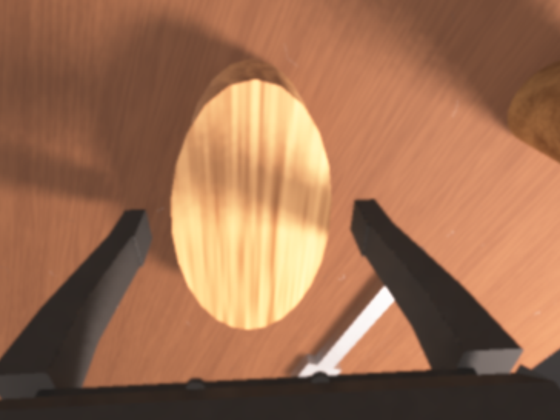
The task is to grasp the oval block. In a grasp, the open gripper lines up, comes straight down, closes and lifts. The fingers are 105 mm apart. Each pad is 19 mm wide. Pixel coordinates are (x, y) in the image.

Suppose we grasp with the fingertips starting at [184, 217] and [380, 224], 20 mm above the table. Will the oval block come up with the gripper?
No.
